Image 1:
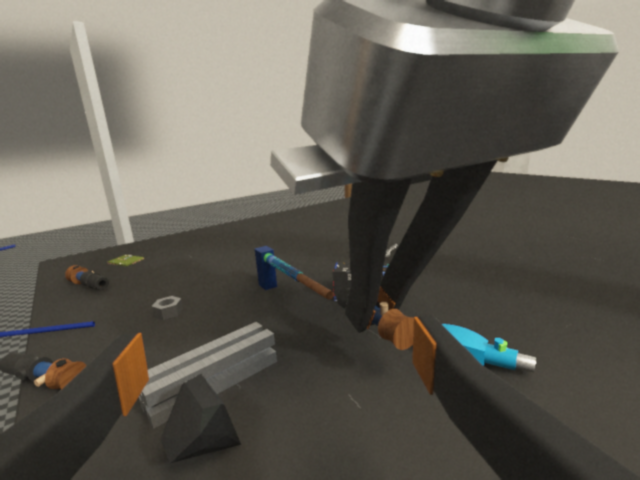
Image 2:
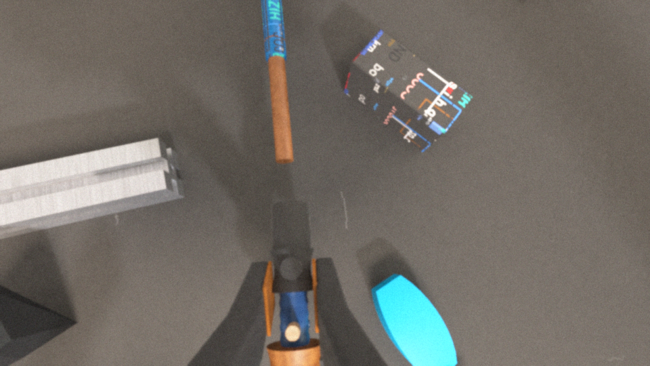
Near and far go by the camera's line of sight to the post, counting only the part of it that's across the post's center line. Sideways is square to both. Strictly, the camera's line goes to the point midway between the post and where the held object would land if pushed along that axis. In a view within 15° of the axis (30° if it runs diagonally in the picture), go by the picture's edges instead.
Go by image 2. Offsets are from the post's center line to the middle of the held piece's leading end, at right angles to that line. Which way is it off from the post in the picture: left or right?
Right
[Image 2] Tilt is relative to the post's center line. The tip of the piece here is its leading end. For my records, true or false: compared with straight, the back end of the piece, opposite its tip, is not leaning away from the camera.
True
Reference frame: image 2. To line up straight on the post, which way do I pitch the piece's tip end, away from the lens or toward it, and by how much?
Toward the lens, 2°
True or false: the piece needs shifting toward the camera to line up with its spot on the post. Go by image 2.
False
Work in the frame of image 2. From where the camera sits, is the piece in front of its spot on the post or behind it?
in front
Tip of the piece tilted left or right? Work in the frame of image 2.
Right
